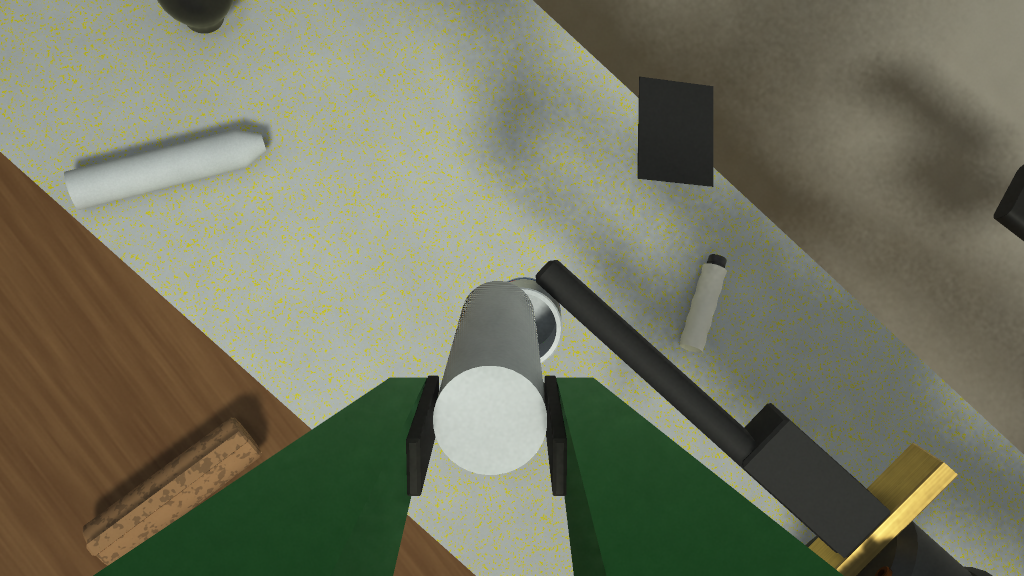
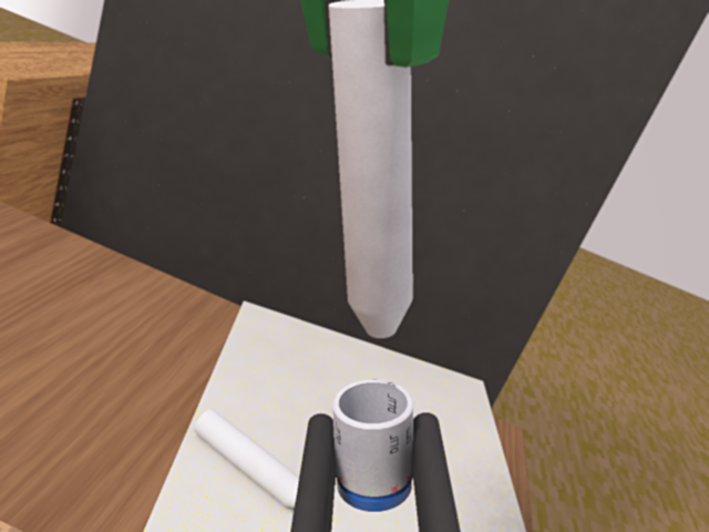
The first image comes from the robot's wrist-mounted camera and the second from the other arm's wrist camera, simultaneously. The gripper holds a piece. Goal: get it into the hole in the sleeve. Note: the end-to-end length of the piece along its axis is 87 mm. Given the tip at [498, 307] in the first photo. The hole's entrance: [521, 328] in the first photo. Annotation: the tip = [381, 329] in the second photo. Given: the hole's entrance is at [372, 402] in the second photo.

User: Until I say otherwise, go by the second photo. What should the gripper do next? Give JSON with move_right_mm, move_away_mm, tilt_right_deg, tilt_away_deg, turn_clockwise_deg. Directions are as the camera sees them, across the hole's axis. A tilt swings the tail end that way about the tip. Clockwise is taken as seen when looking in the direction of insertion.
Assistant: {"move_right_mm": -2.6, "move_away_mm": -9.4, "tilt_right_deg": 1, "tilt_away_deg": 5, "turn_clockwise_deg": 0}
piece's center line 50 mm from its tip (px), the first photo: [494, 358]
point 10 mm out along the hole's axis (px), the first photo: [519, 334]
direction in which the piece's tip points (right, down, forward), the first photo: [0.00, -0.18, 0.98]
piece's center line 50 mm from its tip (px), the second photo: [375, 163]
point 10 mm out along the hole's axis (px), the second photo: [372, 372]
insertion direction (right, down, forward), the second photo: [0.03, 0.92, 0.39]
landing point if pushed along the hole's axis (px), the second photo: [381, 383]
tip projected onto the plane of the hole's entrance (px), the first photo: [502, 299]
